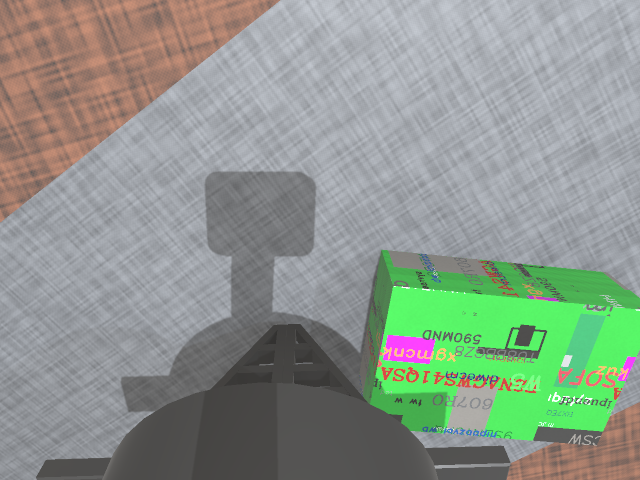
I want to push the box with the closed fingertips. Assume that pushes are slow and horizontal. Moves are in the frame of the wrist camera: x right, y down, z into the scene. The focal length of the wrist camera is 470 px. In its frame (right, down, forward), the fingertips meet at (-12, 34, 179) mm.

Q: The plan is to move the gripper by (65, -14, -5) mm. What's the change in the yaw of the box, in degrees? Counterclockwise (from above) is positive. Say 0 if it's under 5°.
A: -21

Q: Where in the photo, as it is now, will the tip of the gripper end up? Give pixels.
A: (461, 295)

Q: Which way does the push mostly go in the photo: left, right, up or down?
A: right

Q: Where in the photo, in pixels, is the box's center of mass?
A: (489, 347)

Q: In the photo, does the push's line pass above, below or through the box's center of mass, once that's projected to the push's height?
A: Above it
